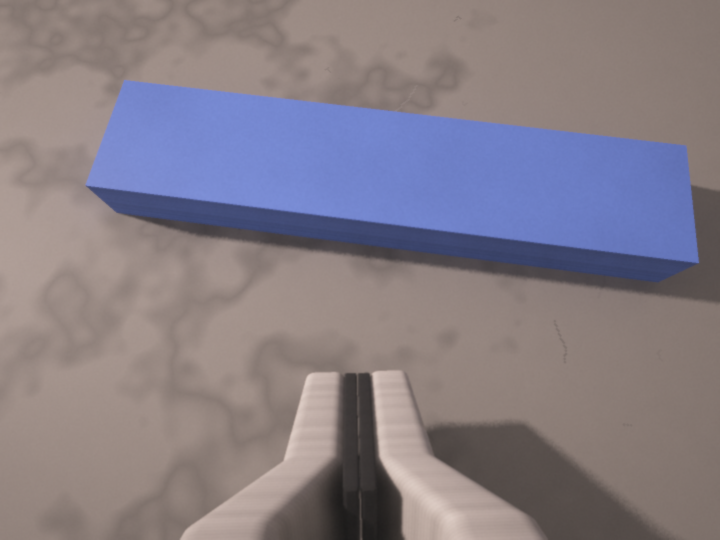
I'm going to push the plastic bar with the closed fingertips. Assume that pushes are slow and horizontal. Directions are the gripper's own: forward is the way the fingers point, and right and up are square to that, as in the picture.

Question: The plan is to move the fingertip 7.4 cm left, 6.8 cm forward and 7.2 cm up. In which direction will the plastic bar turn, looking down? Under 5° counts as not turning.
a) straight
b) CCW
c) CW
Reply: c

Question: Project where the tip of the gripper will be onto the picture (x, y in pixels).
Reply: (84, 52)

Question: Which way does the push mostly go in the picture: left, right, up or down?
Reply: up

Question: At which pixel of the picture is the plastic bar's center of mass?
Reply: (389, 180)

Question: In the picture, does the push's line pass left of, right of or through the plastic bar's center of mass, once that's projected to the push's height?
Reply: Left of it

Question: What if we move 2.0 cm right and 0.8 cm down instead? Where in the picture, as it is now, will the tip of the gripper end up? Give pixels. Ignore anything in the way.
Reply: (449, 441)
